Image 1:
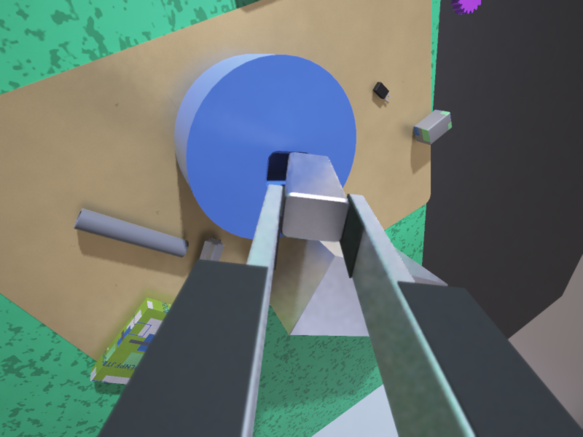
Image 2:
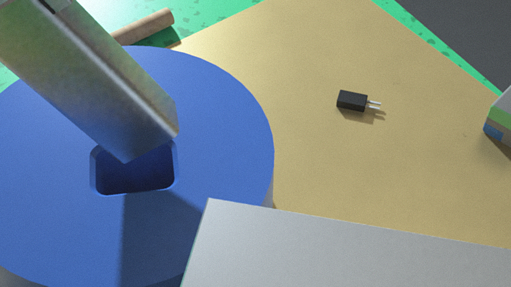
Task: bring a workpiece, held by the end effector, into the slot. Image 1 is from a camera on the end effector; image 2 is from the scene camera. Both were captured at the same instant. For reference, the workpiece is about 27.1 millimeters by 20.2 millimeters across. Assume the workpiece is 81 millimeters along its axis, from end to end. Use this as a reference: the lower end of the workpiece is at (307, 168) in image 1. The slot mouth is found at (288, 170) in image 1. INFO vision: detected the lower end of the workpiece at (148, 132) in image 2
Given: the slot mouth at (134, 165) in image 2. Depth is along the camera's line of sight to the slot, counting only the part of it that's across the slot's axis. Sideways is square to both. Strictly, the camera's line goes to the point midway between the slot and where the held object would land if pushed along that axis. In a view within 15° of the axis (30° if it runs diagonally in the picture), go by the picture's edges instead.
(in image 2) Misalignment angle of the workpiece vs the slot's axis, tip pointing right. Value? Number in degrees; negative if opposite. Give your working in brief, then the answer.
Tip at (148, 132)
50 mm back along its center line: (61, 51)
If it were straight, that would be at (132, 31)
The difference has a component of 73.5 px left
At about 3.09 px/mm, that's 73.5 / 3.09 = 23.8 mm
Its back end leans asin(23.8 / 50) = 28° that way, so its tip points right
So: 28

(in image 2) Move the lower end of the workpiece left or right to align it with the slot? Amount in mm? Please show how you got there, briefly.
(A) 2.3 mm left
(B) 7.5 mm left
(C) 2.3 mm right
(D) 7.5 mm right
Tip at (148, 132), slot at (134, 165)
Gap along the axis ≈ 12.1 mm
Pushed straight in, it lands at (151, 152)
Its miss has a component of 19.6 px right
Scale that way ≈ 2.61 px/mm
Offset = 19.6 / 2.61 = 7.5 mm
So: B

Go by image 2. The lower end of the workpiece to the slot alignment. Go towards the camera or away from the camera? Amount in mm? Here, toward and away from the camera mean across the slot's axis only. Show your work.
Image 2: tip at (148, 132), slot at (134, 165)
Image 1: tip at (307, 168), slot at (288, 170)
Let g be the gap along the axis, d the offset away from image 2's camera, and s the offset to the right in image 2
s ≈ 7.5 mm
In image 2 it looks 11.3 mm out along the axis: 0.64 g + 0.77 d - 0.02 s = 11.3
In image 1 it looks 9.6 mm out along the axis: 0.54 g - 0.47 d + 0.7 s = 9.6
Solving: g = 12.2 mm, d = 4.7 mm
So: 4.7 mm towards

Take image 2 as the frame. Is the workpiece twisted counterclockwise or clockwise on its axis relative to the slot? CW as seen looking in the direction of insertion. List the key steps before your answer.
Across its tip, its midline runs from (120, 147) to (176, 117)
Matched to the slot, that would run from (120, 145) to (176, 118)
So it's rolled about 2° counterclockwise
So: counterclockwise
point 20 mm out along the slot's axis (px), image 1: (302, 180)
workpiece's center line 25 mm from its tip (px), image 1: (309, 179)
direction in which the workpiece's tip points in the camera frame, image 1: [0.01, -0.41, 0.91]
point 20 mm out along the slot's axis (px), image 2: (127, 131)
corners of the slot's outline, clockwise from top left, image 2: (94, 147), (170, 138), (175, 184), (94, 193)
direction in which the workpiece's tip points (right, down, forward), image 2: [0.47, 0.52, 0.71]
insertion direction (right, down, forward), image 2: [0.00, 0.65, 0.76]
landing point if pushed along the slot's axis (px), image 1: (298, 163)
